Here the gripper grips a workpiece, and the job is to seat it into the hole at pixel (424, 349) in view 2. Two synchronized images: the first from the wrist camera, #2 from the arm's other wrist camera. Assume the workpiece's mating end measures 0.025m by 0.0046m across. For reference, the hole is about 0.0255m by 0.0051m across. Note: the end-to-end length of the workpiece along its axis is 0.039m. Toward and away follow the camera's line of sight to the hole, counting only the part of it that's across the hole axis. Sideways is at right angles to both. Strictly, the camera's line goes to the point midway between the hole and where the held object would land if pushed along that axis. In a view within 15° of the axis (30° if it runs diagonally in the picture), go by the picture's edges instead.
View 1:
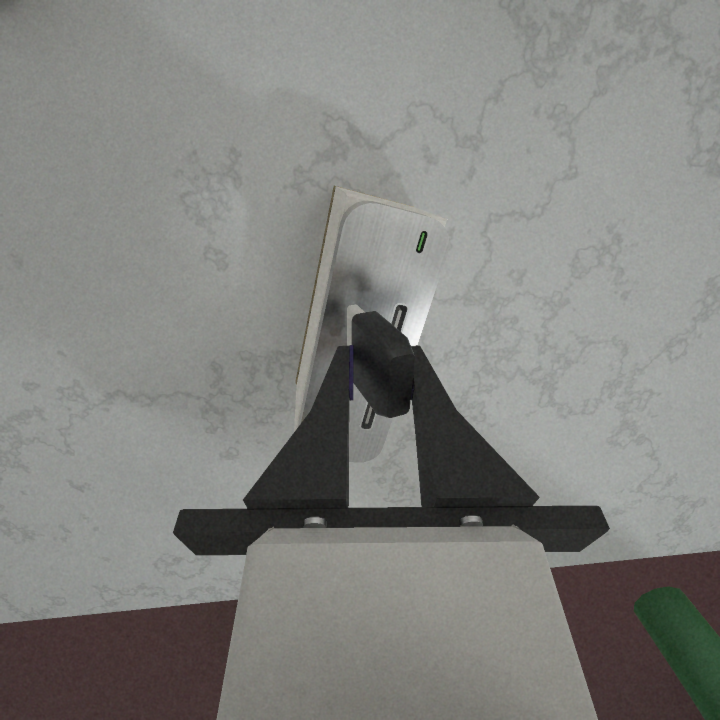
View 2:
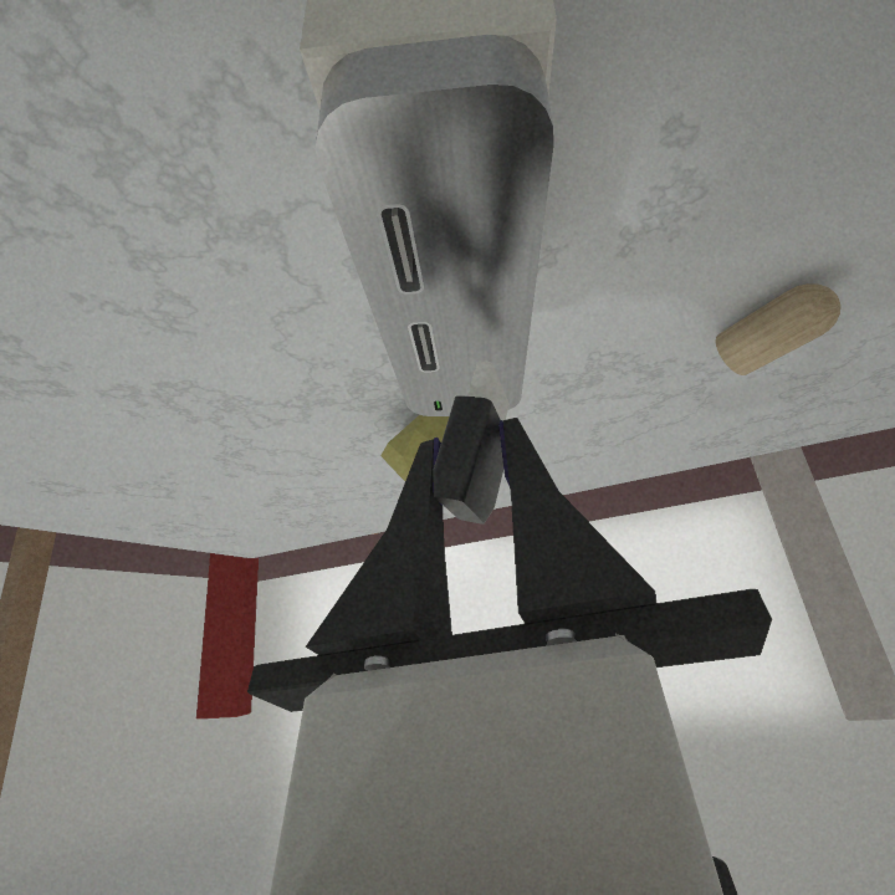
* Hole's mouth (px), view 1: (394, 332)
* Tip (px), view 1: (352, 334)
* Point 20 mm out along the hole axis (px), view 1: (404, 352)
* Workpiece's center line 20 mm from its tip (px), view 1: (374, 358)
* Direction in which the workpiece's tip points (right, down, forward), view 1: [-0.40, -0.47, 0.79]
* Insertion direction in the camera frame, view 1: [-0.12, -0.45, 0.89]
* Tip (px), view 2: (494, 384)
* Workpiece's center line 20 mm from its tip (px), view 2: (477, 446)
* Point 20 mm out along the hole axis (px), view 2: (425, 407)
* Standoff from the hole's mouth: 13 mm
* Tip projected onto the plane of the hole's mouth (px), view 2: (491, 346)
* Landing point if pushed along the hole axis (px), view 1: (349, 322)
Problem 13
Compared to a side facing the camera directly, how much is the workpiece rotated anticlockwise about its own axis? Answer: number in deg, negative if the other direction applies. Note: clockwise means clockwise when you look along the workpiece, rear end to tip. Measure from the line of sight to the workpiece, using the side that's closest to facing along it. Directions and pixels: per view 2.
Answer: 21
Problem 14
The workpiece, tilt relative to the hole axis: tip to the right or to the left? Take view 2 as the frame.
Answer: Right
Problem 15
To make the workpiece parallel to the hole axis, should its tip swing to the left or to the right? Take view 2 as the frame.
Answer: Left
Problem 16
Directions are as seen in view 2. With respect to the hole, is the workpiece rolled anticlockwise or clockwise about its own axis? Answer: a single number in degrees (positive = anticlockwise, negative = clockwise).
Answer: 14
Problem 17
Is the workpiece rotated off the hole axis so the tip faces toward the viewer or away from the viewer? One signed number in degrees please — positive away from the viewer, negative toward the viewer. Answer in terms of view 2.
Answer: -1
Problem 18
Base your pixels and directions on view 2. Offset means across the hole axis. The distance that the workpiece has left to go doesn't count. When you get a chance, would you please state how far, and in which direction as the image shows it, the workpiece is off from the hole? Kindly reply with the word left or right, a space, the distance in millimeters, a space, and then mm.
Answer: right 20 mm
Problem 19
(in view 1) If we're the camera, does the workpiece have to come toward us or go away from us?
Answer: away from us
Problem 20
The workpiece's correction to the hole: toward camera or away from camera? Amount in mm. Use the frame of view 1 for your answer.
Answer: Away from camera, 12 mm.
